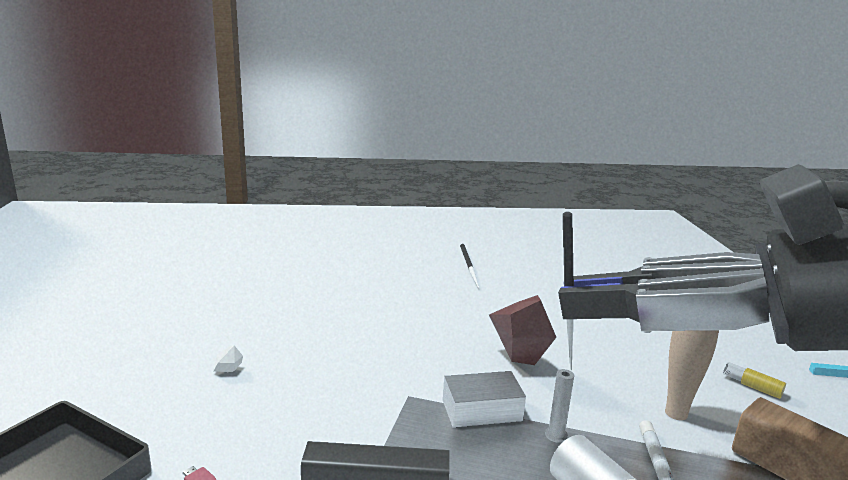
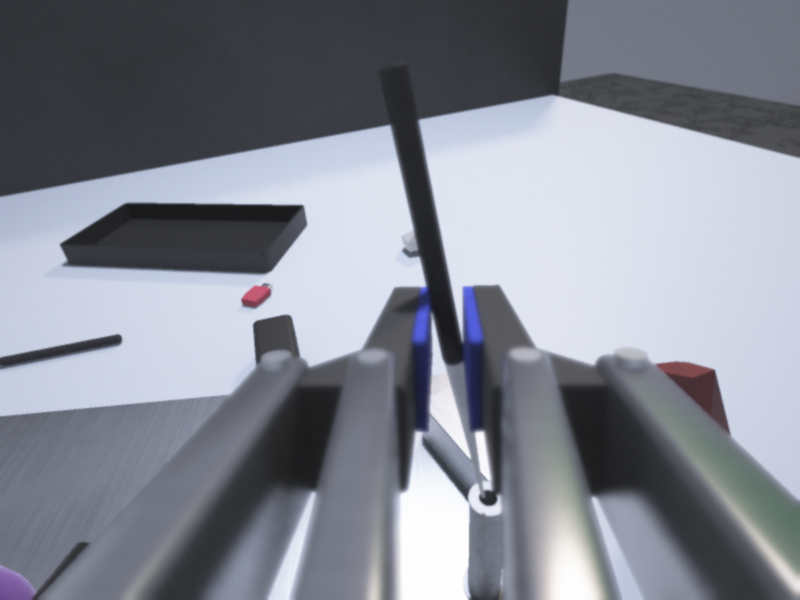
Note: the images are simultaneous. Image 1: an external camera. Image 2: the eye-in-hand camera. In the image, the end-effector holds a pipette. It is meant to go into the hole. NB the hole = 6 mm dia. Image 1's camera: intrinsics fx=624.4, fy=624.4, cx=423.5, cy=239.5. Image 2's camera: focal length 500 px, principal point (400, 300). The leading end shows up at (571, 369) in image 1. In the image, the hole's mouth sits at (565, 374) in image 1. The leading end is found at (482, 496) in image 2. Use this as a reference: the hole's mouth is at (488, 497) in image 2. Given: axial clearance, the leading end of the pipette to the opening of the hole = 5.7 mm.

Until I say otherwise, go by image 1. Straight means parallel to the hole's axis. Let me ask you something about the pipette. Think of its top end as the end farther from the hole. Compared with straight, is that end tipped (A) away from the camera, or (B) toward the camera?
B

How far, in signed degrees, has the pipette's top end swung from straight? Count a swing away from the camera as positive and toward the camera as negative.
-8.7°

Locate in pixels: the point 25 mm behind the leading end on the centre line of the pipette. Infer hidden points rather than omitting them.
(570, 340)

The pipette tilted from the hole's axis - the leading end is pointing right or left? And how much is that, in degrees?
7.8° right

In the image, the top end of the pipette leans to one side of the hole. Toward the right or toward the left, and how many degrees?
Toward the left, 7.8°

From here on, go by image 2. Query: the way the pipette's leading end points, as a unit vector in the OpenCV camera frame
[0.22, 0.88, 0.43]

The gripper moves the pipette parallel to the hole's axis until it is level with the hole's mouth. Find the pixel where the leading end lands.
(482, 507)

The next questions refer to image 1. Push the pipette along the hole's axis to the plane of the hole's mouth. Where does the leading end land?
(569, 376)

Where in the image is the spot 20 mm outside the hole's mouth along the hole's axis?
(569, 349)

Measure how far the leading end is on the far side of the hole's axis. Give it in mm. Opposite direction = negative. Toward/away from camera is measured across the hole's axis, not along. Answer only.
-2.3

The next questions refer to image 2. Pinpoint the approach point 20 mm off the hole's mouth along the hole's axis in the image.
(490, 455)

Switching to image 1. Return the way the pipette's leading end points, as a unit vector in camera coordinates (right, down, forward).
[0.13, 0.88, 0.46]

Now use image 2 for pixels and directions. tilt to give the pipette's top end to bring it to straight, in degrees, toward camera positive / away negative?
+5.9°

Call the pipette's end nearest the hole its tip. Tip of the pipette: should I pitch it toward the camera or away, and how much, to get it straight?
Away, 5.9°

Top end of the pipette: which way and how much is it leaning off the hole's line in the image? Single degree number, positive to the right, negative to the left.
-10.1°

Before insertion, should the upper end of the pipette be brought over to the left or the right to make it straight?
right
